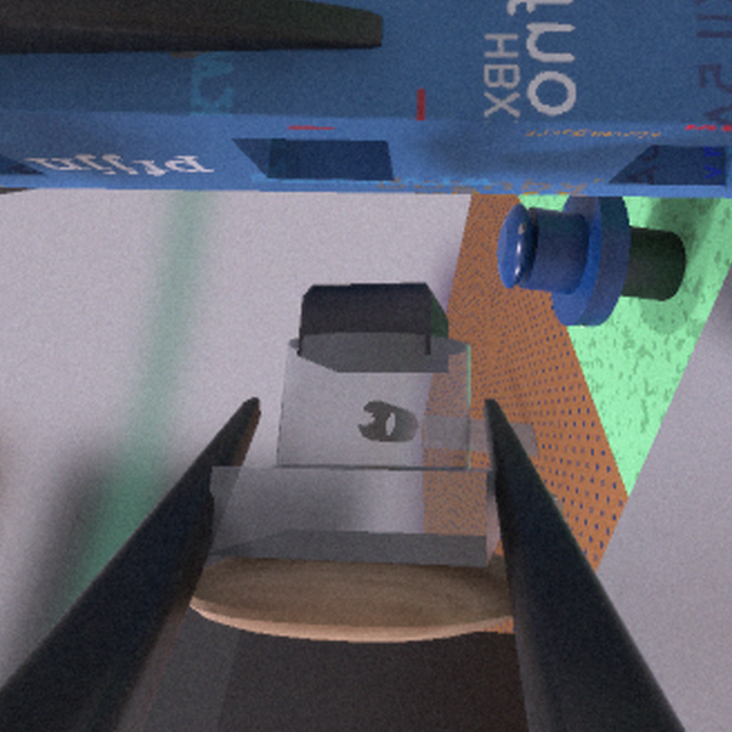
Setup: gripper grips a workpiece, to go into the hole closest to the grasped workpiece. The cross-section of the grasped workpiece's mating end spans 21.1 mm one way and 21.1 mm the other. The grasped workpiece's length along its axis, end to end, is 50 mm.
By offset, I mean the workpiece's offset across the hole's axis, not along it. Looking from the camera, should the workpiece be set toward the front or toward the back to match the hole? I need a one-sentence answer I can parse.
It should be set toward the front.
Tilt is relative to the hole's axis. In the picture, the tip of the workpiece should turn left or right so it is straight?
left
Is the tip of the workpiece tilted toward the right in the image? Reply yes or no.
yes
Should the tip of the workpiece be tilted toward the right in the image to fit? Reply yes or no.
no
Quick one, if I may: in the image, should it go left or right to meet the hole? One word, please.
left
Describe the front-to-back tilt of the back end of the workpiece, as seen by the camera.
Leaning toward the camera
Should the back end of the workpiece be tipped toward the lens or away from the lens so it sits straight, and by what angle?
Away from the lens, 9°
